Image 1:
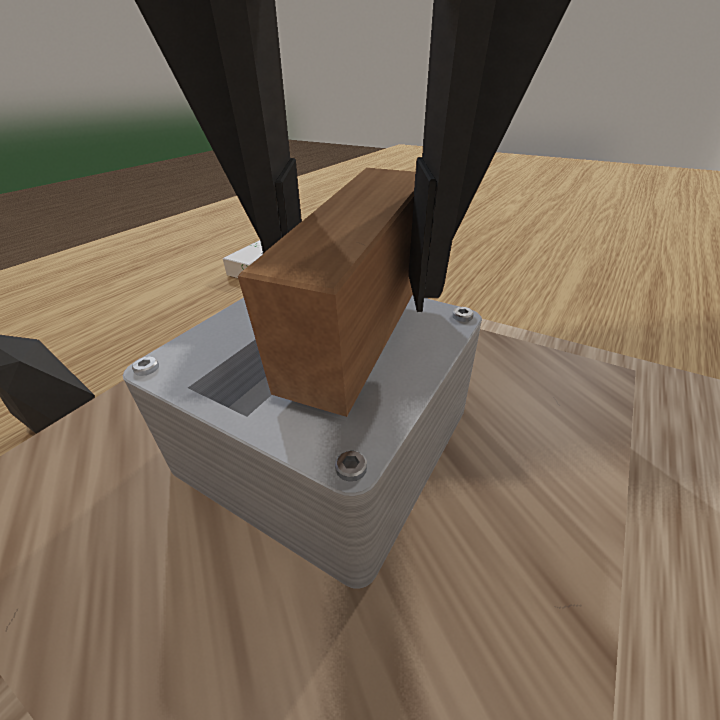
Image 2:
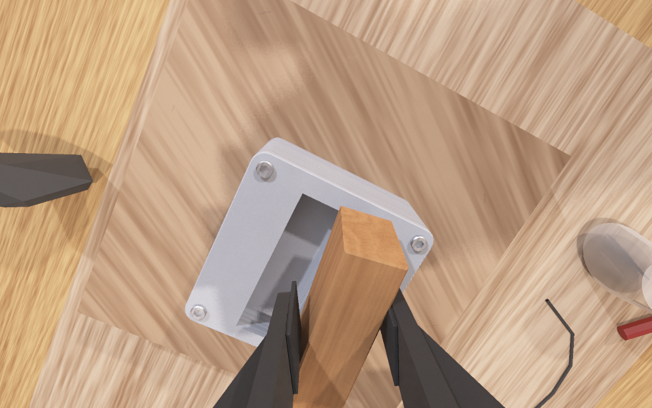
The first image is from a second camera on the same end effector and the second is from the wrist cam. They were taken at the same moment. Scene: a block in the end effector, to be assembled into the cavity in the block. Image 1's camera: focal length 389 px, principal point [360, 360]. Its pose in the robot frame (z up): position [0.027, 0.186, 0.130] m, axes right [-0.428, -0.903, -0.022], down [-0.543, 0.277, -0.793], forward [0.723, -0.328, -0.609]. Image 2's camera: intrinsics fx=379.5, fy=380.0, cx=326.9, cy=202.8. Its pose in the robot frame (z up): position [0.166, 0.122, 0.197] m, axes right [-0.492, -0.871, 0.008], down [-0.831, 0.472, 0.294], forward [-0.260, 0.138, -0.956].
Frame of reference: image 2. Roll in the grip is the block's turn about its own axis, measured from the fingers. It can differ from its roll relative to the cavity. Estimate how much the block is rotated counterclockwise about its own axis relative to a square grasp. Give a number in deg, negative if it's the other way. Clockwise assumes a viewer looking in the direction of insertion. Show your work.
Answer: Across its leading end, its midline runs from [315, 277] to [359, 289]
Square in the fingers, that would run from [314, 284] to [361, 282]
So it's rolled about 22° clockwise
Answer: -22
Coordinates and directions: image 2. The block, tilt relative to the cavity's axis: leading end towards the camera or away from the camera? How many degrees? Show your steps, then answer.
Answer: If it were straight, the block would be seen about 29° from end-on
It's seen about 34° from end-on
Its rear end leans 34 - 29 = 5° away from the camera, so its leading end points towards the camera
Answer: Towards, 5°
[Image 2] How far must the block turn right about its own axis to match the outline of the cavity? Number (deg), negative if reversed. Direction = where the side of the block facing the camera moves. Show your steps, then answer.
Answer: Across its leading end, its midline runs from [315, 277] to [359, 289]
Matched to the cavity, that would run from [317, 274] to [358, 292]
So it's rolled about 9° left
Answer: 9
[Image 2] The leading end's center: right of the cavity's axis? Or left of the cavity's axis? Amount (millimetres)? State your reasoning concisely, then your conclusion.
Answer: Leading end at [338, 283], cavity at [290, 273]
Gap along the axis ≈ 4.5 mm
Pushed straight in, it lands at [337, 277]
Its miss has a component of 46.9 px right
Scale that way ≈ 2.71 px/mm
Offset = 46.9 / 2.71 = 17.3 mm
Answer: Right, 17.3 mm
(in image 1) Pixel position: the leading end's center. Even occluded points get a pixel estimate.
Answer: [359, 327]
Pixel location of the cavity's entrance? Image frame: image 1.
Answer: [297, 336]
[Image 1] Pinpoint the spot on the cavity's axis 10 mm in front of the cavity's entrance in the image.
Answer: [293, 304]
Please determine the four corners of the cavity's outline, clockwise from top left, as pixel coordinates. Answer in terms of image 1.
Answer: [187, 387], [330, 285], [379, 298], [246, 417]
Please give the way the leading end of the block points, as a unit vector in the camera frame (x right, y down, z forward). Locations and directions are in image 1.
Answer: [0.04, 0.74, 0.67]
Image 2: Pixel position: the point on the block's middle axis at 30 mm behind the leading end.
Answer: [340, 343]
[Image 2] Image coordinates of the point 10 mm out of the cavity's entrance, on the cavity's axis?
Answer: [288, 287]
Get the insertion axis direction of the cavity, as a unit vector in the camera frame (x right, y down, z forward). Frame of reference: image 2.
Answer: [-0.01, -0.29, 0.96]
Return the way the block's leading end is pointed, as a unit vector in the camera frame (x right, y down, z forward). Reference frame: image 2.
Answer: [0.00, -0.38, 0.93]
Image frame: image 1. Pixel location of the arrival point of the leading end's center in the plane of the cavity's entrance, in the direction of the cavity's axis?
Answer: [360, 341]
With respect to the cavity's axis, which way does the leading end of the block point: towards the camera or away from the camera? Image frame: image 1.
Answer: Away
